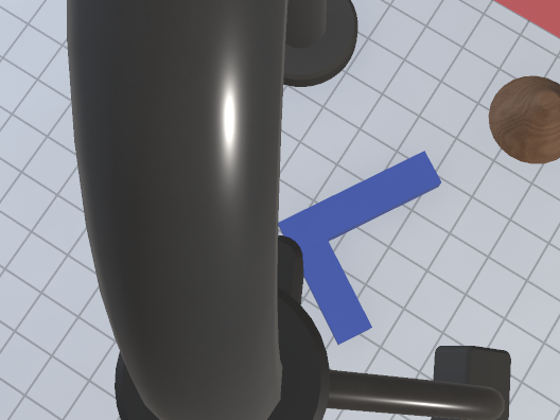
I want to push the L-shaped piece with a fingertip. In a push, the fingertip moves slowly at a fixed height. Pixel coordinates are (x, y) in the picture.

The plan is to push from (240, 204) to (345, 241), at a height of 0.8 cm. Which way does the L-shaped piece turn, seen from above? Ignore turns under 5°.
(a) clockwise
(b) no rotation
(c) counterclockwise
c
